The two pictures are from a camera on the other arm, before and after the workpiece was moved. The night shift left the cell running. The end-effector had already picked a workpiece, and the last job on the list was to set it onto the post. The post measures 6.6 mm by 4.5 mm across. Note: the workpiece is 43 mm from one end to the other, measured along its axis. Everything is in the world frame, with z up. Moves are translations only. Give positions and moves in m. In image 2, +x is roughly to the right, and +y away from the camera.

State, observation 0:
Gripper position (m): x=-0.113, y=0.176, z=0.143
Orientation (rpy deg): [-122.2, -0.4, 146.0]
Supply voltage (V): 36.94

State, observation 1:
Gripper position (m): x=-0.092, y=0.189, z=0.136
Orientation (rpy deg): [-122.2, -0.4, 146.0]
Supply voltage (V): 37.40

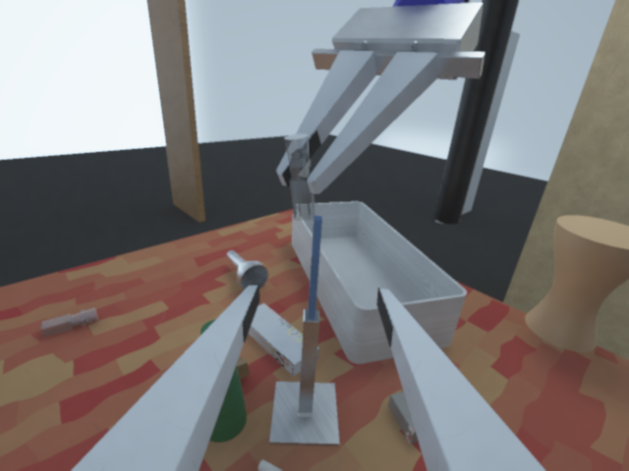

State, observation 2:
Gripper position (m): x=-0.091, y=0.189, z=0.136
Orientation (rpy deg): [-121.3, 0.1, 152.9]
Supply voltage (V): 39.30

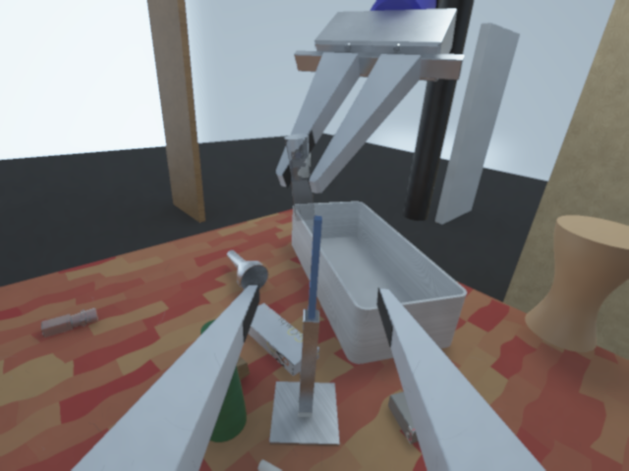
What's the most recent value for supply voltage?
39.30 V
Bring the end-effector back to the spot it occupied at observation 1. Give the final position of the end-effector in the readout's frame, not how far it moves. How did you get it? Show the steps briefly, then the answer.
Now at x=-0.091, y=0.189, z=0.136
Move by x=-0.001, y=0.000, z=0.000
x: -0.091 - 0.001 = -0.092
y: 0.189 + 0.000 = 0.189
z: 0.136 + 0.000 = 0.136
Answer: x=-0.092, y=0.189, z=0.136
